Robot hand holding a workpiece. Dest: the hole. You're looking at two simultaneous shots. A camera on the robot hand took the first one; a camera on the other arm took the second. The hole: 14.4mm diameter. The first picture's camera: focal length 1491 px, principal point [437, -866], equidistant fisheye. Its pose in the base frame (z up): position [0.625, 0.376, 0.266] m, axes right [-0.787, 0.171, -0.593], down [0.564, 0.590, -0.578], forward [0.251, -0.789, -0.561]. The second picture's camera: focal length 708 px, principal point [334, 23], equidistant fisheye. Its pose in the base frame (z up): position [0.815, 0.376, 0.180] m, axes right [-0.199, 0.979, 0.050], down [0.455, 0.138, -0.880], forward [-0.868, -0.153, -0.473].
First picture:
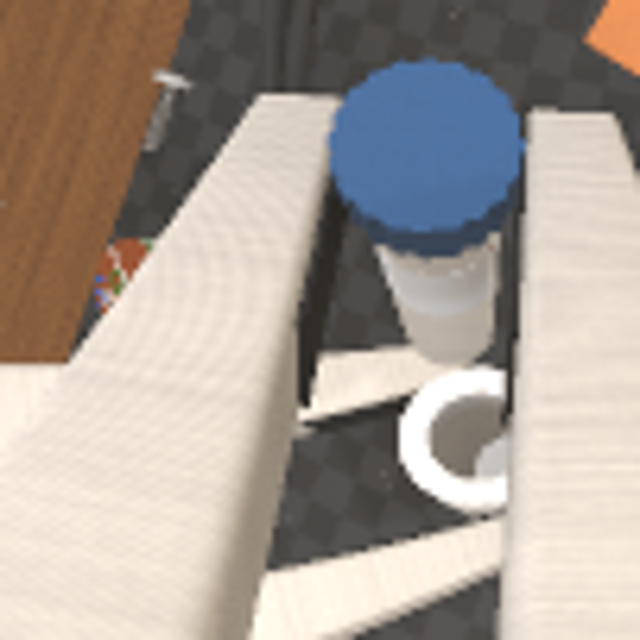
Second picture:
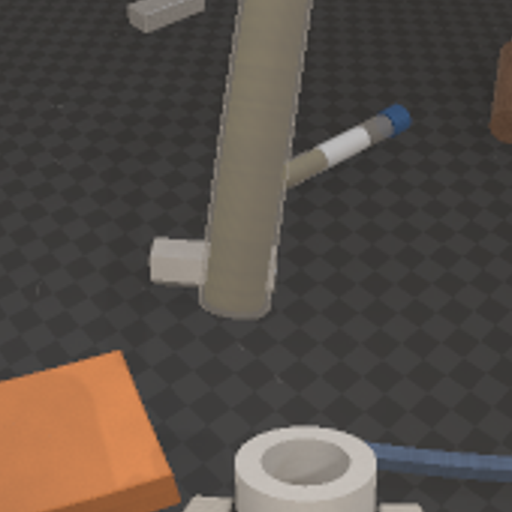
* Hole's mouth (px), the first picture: [478, 436]
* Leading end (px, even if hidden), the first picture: [450, 329]
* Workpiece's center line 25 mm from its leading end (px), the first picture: [446, 303]
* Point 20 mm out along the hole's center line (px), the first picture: [456, 417]
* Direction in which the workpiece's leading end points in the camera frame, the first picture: [0.02, 0.81, 0.59]
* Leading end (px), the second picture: [232, 308]
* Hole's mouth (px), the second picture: [305, 461]
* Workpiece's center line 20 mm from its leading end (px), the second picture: [249, 185]
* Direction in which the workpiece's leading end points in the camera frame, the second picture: [-0.14, 0.98, -0.13]
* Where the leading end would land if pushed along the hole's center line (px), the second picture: [237, 446]
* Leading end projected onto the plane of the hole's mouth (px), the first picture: [478, 363]
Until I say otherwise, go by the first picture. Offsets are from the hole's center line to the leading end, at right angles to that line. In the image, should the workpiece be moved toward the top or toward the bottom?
Bottom
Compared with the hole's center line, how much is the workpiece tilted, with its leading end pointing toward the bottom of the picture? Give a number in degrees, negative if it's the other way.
-5
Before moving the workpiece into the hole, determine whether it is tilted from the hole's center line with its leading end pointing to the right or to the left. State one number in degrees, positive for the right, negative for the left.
-8
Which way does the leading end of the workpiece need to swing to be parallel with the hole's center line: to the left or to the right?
Right
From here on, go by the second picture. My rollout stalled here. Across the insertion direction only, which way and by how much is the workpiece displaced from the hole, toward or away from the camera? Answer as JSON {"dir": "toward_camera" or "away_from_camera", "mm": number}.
{"dir": "away_from_camera", "mm": 4.8}
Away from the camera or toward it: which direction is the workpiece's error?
Away from the camera.
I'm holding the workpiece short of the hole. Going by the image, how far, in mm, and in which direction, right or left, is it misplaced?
11.1 mm, left
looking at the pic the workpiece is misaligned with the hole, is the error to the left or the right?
to the left
